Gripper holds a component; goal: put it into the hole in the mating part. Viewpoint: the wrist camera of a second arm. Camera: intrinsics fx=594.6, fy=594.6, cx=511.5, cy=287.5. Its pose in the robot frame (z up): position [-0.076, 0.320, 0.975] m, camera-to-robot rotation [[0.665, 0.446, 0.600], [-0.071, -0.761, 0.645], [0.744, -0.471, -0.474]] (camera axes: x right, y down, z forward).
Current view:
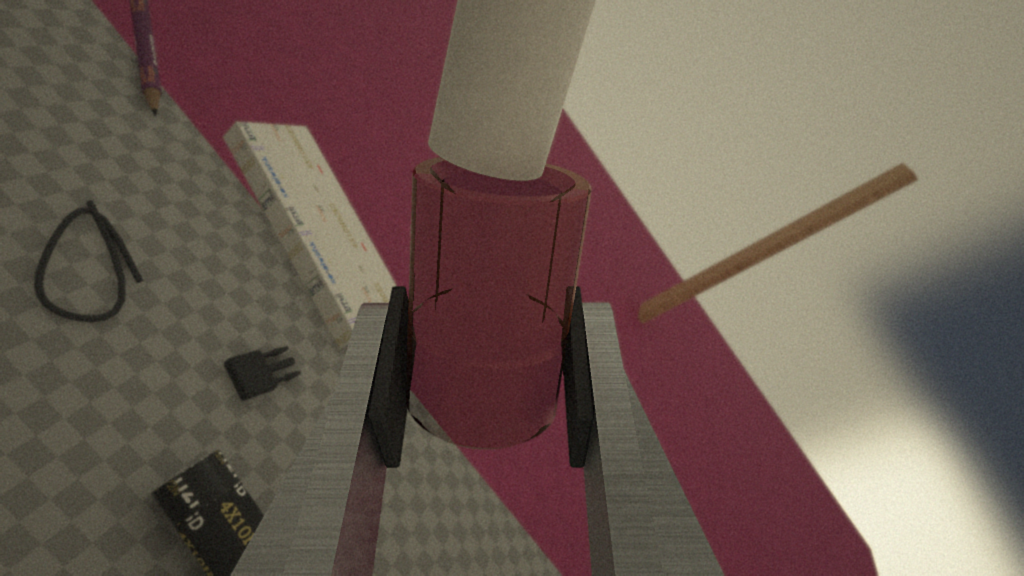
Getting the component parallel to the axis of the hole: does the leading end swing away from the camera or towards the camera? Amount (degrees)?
4° towards
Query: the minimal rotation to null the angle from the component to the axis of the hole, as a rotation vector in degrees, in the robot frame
[-6, -8, 0]
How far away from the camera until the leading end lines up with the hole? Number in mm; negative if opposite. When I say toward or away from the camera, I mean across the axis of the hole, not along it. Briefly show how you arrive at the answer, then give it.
Leading end at (486, 156), hole at (503, 175)
Gap along the axis ≈ 2.0 mm
Pushed straight in, it lands at (485, 169)
Its miss has a component of 3.7 px away from the camera
Scale that way ≈ 1.69 px/mm
Offset = 3.7 / 1.69 = 2.2 mm
Answer: -2.2
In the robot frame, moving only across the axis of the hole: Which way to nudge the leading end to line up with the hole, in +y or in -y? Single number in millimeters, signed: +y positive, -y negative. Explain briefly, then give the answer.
Move right ≈ 2.6 mm, along [0.73, -0.11, 0.68]
Move away from the camera ≈ -2.2 mm, along [0.35, 0.90, -0.24]
y: 2.6 × -0.11 + -2.2 × 0.9 = -2.3 mm
Answer: -2.3
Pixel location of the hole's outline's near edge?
(502, 191)
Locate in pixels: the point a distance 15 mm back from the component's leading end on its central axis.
(514, 48)
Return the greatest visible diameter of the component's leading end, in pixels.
118
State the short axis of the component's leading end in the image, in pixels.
34
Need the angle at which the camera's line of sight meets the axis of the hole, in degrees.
76
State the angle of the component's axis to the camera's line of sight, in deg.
74
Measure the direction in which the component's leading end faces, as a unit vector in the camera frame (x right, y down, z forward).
[-0.26, 0.84, 0.47]
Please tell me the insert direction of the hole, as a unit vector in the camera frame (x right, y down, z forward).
[-0.10, 0.90, 0.42]
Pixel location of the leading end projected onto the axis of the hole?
(504, 161)
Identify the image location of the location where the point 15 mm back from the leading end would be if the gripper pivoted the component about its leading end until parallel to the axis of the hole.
(495, 44)
